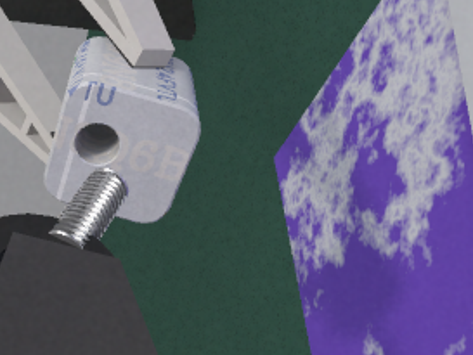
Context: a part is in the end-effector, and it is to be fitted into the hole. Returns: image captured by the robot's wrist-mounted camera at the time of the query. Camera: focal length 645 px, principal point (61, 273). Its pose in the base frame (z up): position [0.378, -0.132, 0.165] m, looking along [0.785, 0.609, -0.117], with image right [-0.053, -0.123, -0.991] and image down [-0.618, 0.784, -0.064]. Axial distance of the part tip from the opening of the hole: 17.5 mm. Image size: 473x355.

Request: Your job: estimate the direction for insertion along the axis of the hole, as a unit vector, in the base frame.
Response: [0.99, 0.00, -0.16]

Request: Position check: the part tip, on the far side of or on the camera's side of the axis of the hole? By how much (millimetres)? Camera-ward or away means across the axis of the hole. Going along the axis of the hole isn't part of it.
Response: camera's side, 0.8 mm

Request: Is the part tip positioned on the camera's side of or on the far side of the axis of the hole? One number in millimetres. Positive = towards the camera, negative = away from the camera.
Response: 0.8

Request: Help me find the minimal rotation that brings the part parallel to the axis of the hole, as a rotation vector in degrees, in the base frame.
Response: [1, -19, 9]

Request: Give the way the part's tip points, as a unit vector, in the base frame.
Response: [0.87, -0.15, -0.46]

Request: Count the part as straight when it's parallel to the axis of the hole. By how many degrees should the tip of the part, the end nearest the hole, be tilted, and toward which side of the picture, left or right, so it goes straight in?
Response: 19.2° to the left

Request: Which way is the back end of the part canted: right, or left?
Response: It's canted left.

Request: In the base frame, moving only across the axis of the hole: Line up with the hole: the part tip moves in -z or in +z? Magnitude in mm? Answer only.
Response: +z, 2.9 mm

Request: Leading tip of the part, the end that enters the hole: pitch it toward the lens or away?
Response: Away

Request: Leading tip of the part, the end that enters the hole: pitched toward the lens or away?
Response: Toward the lens

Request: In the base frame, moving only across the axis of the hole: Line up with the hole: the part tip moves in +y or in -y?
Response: +y
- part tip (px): (108, 185)
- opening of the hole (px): (97, 144)
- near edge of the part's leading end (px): (110, 168)
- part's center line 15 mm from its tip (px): (73, 235)
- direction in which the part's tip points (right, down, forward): [0.43, -0.63, 0.65]
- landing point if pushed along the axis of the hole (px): (112, 142)
